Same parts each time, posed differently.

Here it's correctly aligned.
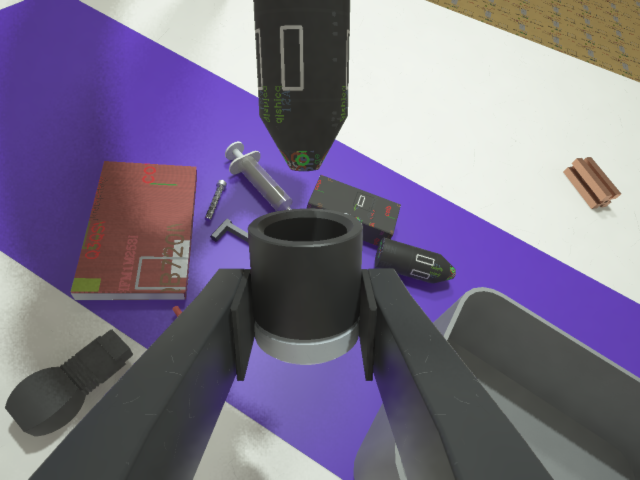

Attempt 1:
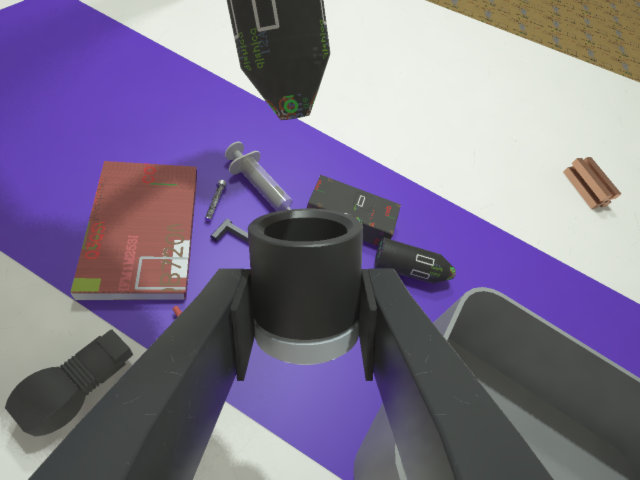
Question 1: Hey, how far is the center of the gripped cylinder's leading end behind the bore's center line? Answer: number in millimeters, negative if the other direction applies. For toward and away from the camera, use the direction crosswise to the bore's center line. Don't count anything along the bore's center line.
2.0
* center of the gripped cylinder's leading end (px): [295, 117]
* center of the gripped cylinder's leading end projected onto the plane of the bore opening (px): [297, 222]

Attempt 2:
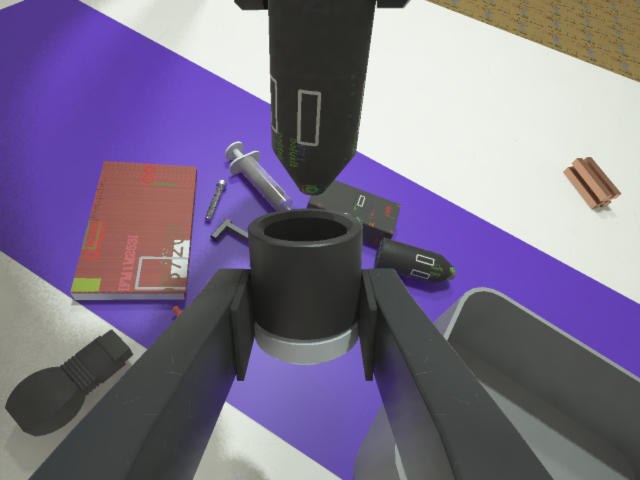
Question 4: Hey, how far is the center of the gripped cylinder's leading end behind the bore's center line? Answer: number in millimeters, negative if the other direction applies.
6.6
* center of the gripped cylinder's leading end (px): [312, 187]
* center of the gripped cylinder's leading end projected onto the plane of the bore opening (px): [312, 217]

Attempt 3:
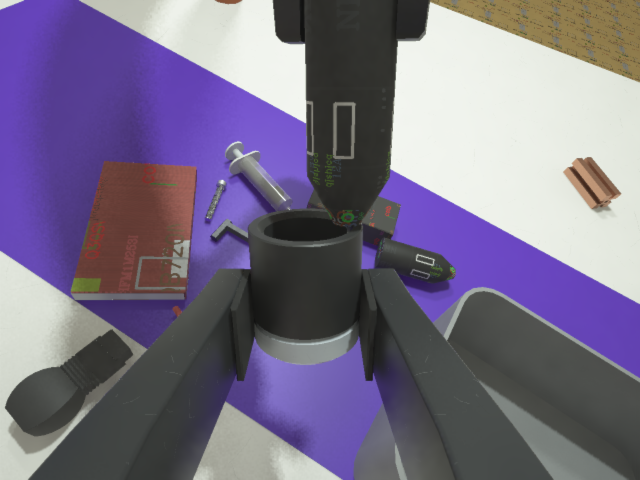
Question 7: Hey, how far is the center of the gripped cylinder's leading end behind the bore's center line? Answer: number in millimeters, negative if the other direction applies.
1.6
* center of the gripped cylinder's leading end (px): [347, 222]
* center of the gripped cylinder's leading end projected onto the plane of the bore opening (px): [347, 222]

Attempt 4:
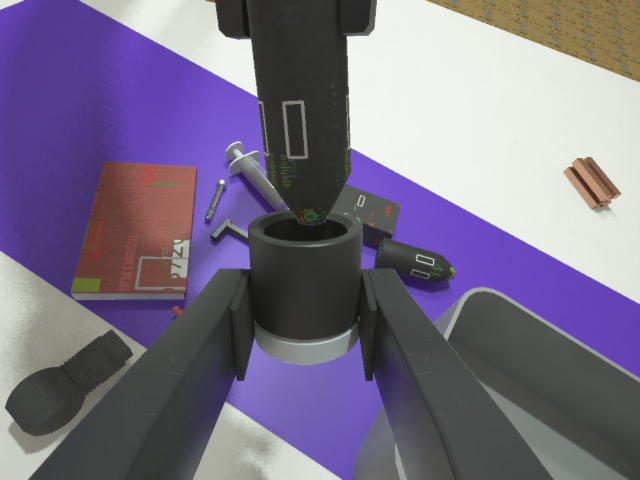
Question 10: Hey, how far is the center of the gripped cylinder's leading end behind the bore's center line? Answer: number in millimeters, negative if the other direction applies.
-0.2
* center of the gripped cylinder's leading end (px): [312, 220]
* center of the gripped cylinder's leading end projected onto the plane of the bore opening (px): [312, 224]

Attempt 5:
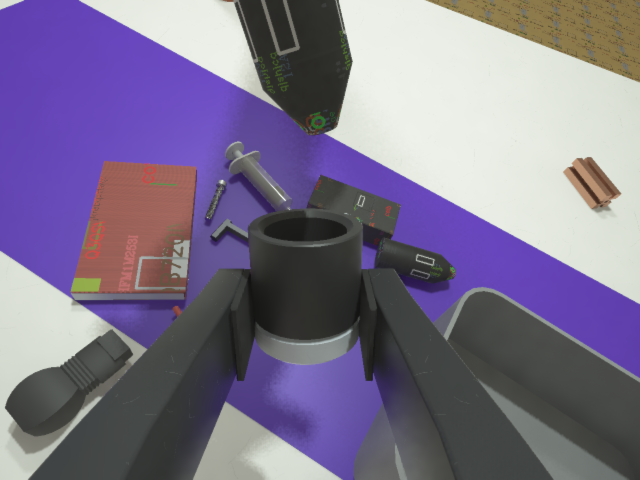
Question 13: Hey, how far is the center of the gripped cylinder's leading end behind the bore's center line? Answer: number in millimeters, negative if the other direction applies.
-1.5
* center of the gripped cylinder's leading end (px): [322, 130]
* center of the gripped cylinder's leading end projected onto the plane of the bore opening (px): [322, 225]

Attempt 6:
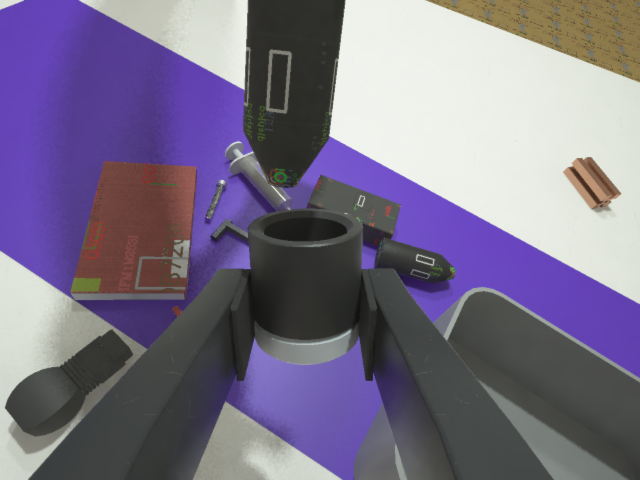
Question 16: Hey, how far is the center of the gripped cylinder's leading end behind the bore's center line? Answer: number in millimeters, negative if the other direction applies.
2.0
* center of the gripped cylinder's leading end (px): [282, 183]
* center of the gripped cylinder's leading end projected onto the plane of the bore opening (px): [283, 222]
